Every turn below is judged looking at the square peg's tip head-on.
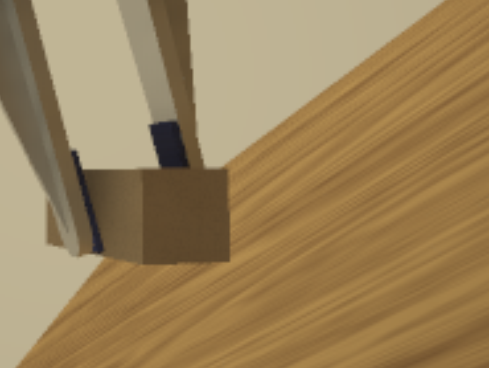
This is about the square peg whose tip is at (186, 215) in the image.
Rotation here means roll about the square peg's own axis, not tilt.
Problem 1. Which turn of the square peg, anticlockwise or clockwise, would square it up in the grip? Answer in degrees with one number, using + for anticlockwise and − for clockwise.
+16
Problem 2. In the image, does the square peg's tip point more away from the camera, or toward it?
toward
